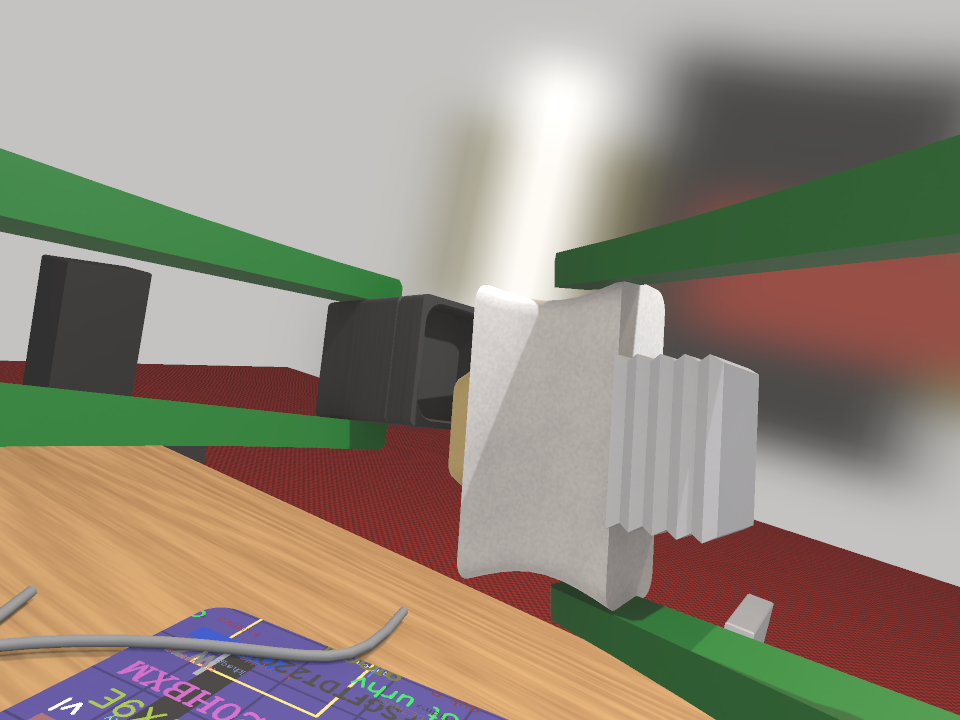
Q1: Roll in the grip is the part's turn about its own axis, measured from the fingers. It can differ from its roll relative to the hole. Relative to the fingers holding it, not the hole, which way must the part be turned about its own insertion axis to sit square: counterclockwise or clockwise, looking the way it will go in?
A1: Counterclockwise
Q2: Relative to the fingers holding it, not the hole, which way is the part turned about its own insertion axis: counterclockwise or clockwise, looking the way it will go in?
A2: Clockwise
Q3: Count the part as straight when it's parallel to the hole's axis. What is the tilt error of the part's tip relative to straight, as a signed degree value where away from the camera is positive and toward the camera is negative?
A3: -8°
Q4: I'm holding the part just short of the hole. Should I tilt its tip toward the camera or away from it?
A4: Away from the camera.
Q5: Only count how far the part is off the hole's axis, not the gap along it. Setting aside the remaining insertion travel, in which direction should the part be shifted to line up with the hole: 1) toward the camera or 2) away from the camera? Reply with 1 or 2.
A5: 2
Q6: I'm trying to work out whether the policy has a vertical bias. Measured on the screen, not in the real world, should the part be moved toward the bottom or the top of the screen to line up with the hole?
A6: Top
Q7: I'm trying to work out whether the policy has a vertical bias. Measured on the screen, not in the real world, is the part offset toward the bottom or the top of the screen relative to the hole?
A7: Bottom
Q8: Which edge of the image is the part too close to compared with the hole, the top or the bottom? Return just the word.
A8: bottom
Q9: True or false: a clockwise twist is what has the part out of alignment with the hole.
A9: False
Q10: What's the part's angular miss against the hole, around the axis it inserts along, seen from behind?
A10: 2 degrees counterclockwise
